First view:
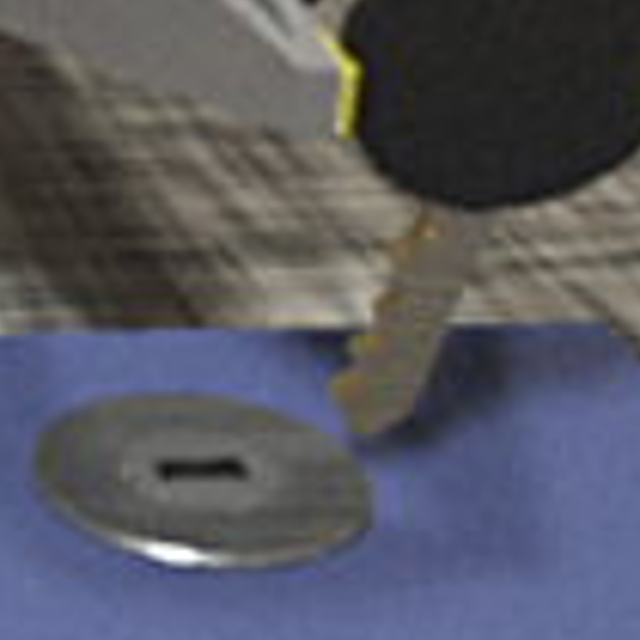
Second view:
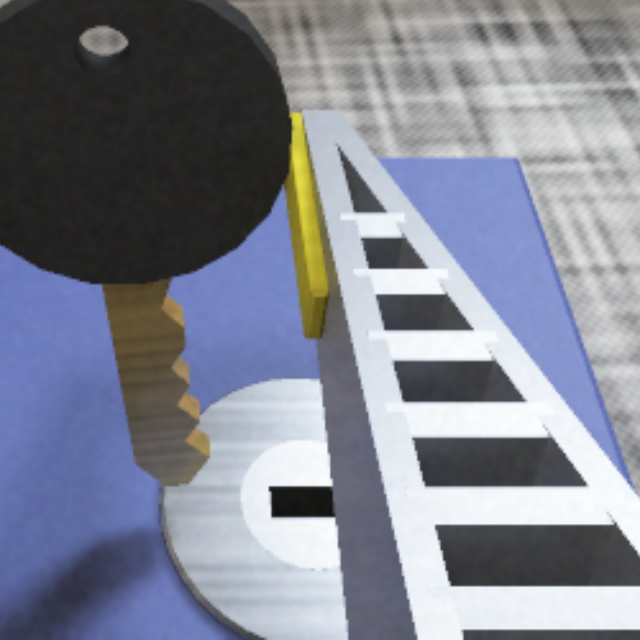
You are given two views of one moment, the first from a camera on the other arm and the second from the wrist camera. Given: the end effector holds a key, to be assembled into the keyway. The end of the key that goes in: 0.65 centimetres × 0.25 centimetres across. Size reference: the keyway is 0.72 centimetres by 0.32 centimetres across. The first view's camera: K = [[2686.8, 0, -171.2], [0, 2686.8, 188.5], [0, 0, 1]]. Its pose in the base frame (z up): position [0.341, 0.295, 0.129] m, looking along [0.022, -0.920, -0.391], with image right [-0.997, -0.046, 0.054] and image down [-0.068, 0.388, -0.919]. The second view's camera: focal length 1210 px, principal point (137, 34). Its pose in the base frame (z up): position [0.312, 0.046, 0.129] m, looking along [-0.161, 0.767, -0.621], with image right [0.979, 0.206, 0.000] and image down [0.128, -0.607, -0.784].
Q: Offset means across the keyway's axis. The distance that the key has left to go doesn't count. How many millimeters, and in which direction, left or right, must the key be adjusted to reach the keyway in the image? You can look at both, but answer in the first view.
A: 11 mm, left
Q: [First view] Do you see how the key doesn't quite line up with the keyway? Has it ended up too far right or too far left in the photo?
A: It's ended up too far right.
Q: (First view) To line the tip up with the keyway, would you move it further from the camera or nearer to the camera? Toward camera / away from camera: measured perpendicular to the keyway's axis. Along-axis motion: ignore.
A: Nearer
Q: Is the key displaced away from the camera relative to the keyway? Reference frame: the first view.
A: Yes
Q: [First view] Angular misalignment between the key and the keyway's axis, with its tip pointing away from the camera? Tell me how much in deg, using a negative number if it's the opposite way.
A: +9
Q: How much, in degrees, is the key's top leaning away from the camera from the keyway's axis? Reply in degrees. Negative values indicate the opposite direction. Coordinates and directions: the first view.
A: -9
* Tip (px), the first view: (355, 425)
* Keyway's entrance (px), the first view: (200, 469)
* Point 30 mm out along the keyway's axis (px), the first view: (244, 114)
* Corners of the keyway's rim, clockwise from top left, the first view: (150, 461), (239, 458), (251, 477), (161, 480)
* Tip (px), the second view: (176, 475)
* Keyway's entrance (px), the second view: (310, 502)
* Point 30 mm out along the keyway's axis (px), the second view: (346, 283)
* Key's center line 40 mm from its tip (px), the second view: (109, 78)
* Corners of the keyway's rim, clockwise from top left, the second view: (268, 486), (348, 486), (353, 518), (271, 518)
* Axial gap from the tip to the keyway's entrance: 4 mm
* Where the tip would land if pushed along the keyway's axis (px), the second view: (176, 498)
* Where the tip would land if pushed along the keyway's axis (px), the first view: (349, 467)
